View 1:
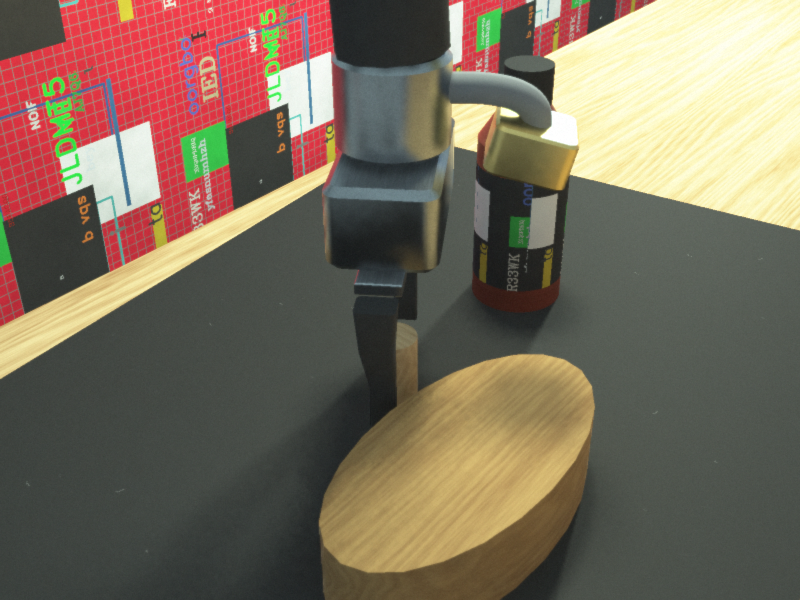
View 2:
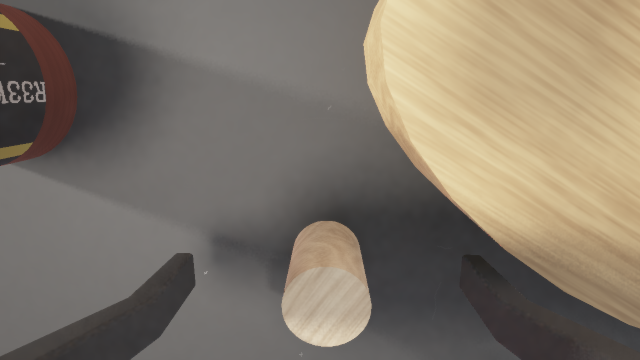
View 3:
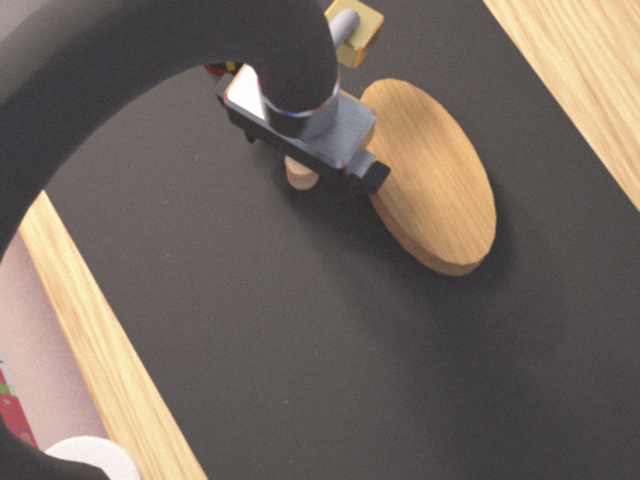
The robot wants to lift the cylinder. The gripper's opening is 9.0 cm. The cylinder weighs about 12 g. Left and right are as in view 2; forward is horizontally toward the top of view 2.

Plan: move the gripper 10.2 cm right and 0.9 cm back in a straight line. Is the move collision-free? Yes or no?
No
